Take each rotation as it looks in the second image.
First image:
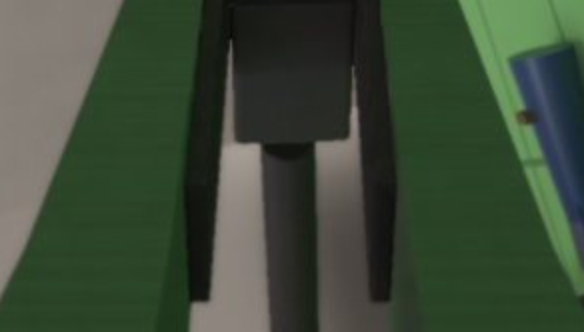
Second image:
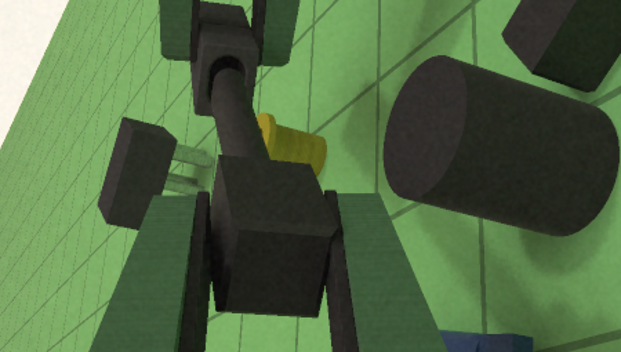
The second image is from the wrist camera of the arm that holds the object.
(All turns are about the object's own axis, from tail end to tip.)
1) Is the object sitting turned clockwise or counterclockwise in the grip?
Clockwise
